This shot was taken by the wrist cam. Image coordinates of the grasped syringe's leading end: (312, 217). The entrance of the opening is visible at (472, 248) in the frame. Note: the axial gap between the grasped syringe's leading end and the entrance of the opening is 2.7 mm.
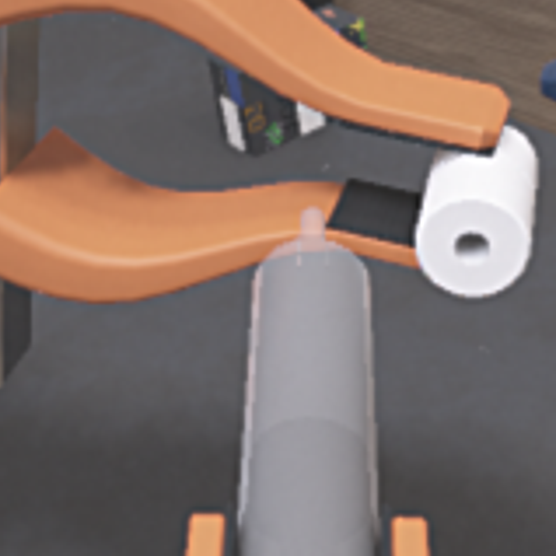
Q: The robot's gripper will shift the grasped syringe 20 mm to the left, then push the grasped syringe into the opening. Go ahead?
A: Not yet. That move goes the wrong way. Tilt the grasped syringe's back end 10° to the left and 4° toward the viewer, pivoting on its leading end. Move the grasped syringe 20 mm to the right. Then slide it straight in.
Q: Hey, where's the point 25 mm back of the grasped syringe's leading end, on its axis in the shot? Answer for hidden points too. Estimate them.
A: (311, 337)
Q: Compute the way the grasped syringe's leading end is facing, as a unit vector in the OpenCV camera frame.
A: [0.02, -0.61, 0.79]
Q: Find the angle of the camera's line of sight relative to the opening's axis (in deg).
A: 28
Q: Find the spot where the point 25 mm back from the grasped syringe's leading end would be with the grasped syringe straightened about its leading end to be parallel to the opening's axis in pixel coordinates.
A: (276, 318)
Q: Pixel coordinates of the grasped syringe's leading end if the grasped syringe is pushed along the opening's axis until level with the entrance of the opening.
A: (316, 208)
